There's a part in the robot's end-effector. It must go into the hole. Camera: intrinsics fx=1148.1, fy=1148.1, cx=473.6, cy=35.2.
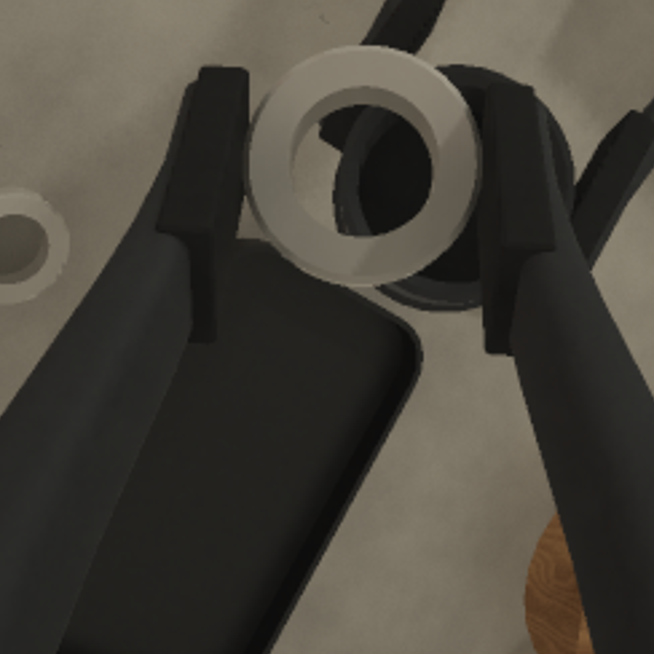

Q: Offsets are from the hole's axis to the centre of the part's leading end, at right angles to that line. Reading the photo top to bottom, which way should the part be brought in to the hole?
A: Toward the top

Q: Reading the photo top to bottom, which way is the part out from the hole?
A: Toward the bottom

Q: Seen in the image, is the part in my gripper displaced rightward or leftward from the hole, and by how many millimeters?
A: Leftward, 17.1 mm

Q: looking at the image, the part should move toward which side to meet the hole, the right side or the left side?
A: the right side
